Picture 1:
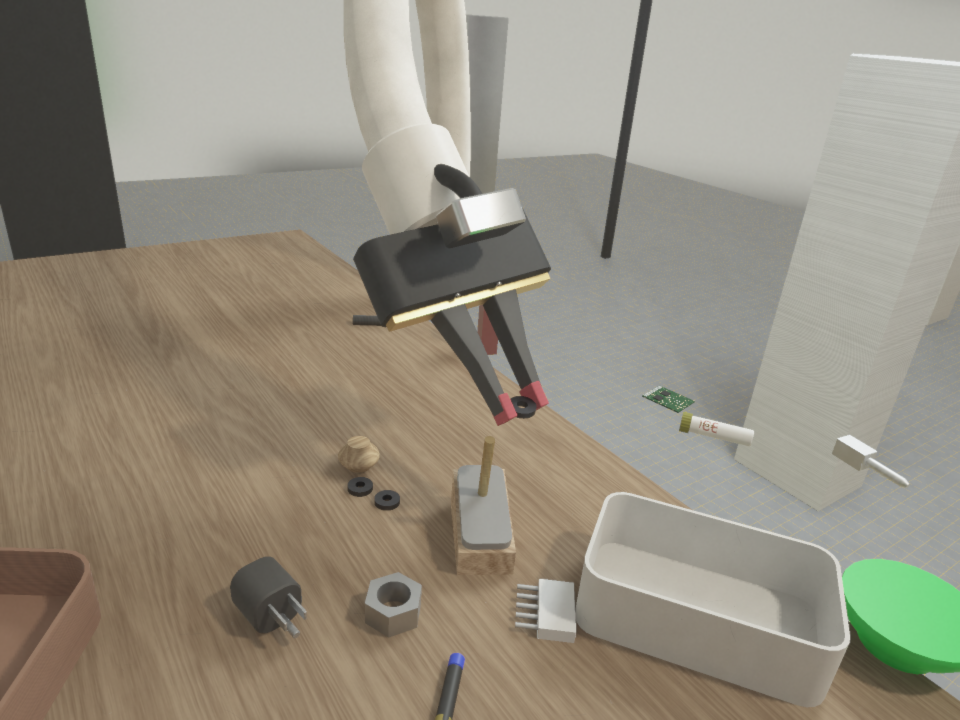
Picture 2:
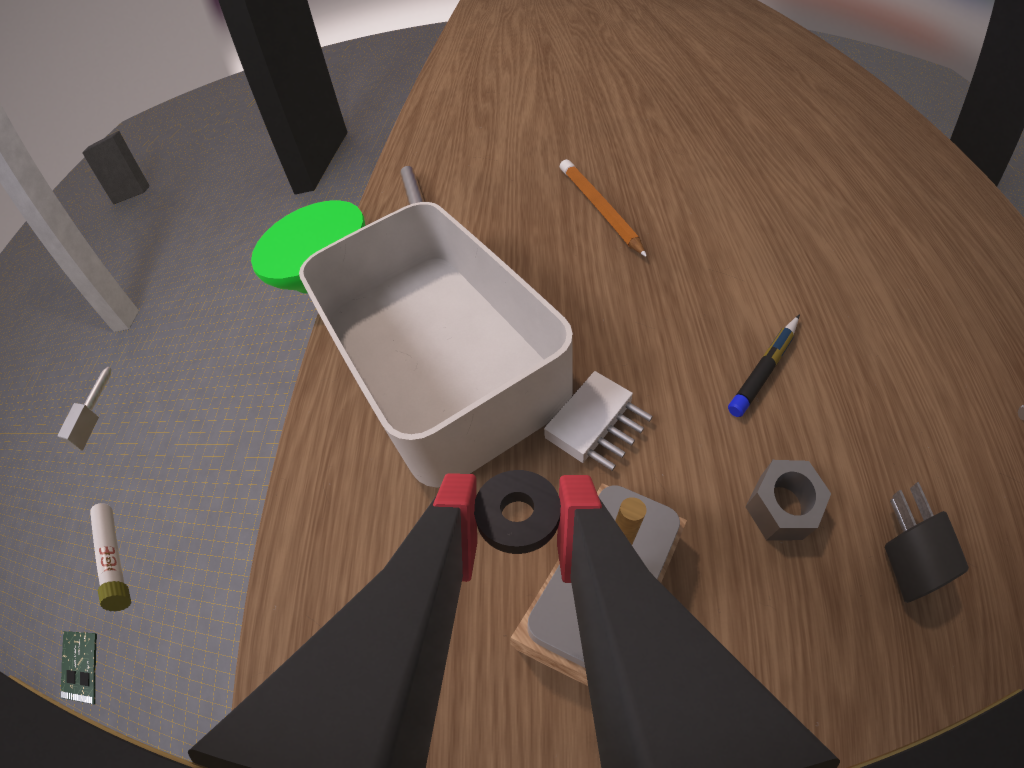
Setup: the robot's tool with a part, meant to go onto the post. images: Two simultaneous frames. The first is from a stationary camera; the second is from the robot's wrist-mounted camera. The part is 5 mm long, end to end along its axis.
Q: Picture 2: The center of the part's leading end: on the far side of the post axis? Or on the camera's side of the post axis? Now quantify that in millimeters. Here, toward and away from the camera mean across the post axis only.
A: 14 mm to the camera's side
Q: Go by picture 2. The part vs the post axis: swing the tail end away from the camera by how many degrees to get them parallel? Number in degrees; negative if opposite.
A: 4.0
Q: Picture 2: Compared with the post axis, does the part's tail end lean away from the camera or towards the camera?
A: towards
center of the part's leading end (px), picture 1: [521, 409]
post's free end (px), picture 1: [489, 439]
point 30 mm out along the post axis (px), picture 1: [494, 405]
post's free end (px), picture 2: [633, 508]
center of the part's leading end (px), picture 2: [517, 515]
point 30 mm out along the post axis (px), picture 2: [660, 434]
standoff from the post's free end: 8 mm
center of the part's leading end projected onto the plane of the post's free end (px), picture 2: [517, 532]
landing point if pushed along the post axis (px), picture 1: [519, 418]
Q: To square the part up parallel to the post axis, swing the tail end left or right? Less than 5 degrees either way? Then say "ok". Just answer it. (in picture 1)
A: ok
